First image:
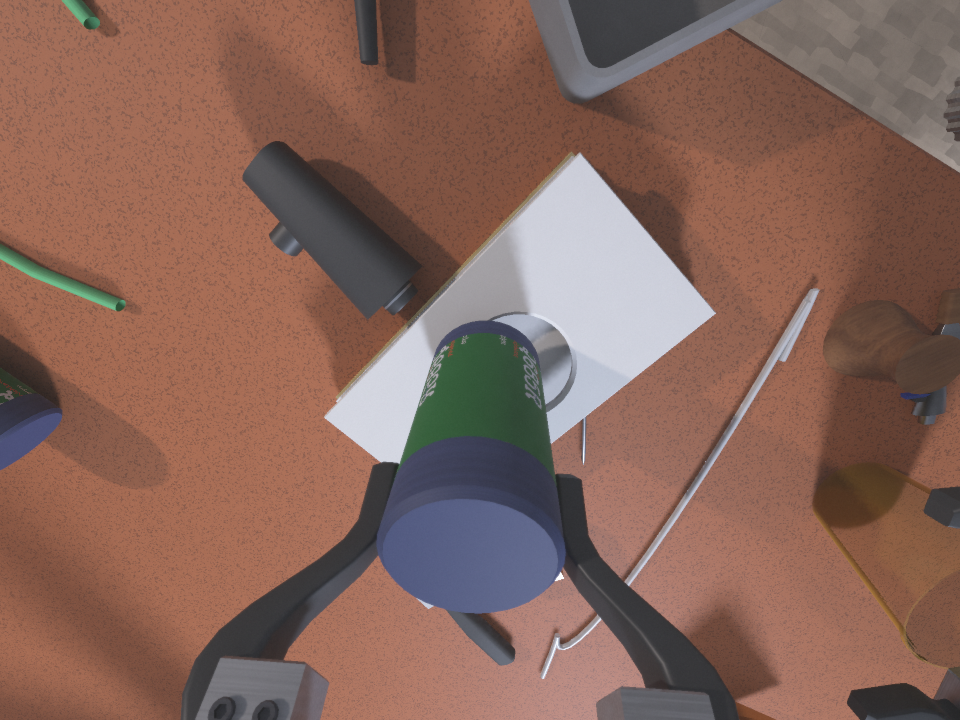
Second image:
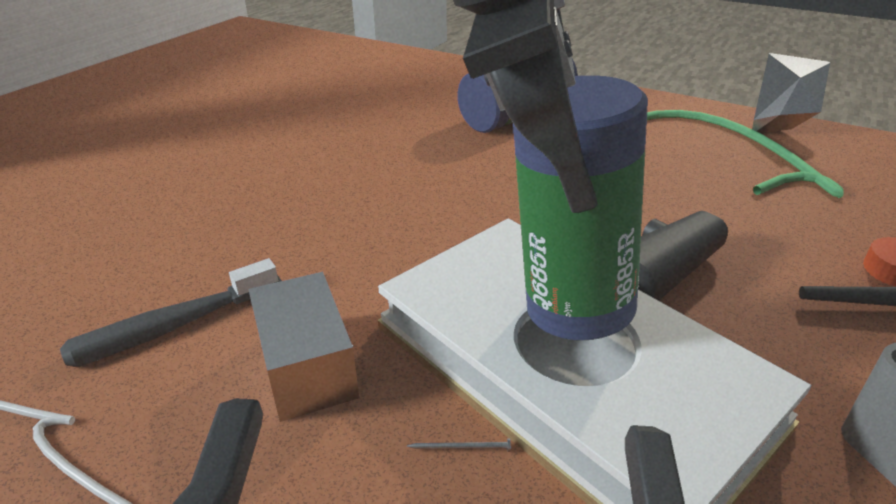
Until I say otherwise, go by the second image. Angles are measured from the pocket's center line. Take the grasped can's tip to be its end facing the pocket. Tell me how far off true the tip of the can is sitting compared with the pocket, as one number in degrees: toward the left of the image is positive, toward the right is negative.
-7°
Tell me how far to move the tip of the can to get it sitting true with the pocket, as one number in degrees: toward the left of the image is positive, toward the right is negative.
7°
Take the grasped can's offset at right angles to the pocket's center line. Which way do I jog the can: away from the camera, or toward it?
toward
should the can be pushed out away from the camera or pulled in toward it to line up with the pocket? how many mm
pulled in toward the camera, 14.2 mm
